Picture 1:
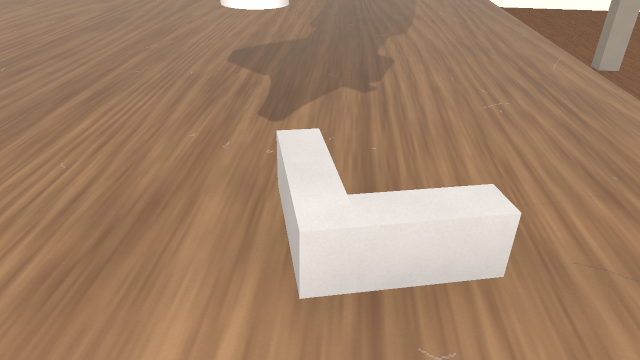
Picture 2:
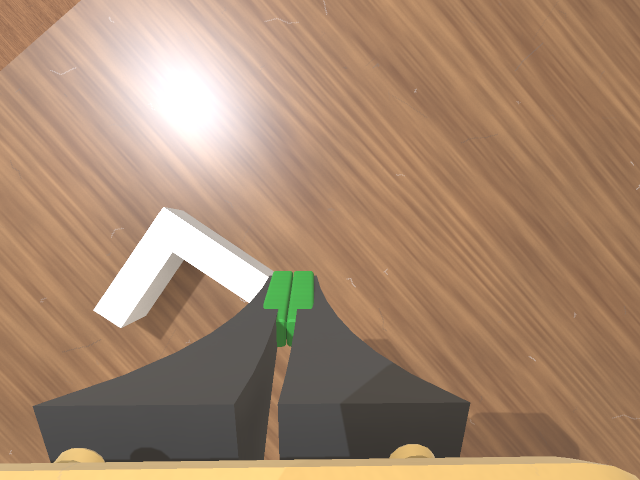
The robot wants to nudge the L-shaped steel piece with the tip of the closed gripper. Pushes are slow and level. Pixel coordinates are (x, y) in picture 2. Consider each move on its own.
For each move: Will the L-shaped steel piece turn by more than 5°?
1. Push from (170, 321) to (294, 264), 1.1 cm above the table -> Yes
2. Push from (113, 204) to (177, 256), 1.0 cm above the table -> No
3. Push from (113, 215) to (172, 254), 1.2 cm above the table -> No
